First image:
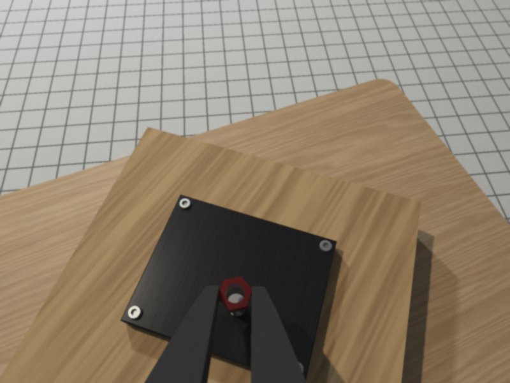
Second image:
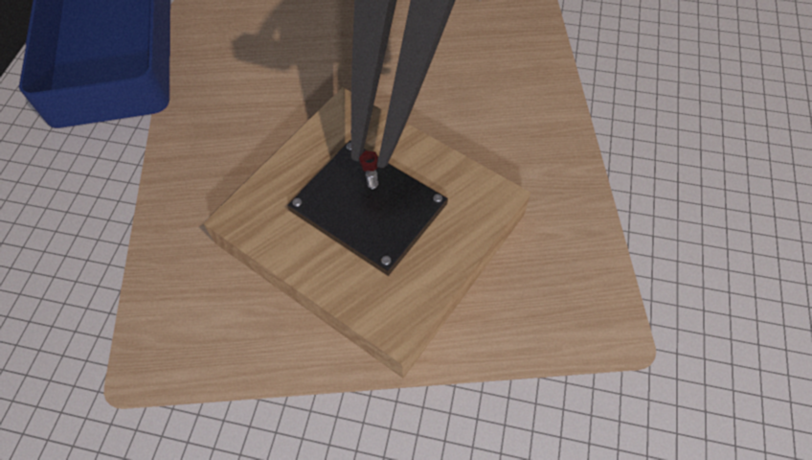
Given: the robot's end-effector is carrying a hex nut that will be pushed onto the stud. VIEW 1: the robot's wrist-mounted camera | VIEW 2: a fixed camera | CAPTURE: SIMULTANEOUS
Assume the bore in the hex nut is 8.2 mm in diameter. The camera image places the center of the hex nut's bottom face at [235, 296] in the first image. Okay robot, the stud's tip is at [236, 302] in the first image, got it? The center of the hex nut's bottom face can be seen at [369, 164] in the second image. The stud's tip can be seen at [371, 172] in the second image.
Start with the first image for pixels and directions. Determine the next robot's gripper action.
It's lined up and straight, so slide it straight on.
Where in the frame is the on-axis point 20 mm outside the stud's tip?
[234, 291]
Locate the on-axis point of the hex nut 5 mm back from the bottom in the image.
[235, 293]
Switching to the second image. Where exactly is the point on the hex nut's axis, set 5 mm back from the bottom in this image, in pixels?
[369, 159]
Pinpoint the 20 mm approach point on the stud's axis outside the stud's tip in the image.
[369, 156]
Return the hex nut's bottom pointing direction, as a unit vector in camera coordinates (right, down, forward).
[0.02, 0.49, 0.87]
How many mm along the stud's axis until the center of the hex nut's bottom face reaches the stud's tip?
11 mm
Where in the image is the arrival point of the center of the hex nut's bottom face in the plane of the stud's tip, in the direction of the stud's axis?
[371, 172]
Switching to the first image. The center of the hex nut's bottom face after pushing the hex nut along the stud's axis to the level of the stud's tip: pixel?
[236, 301]
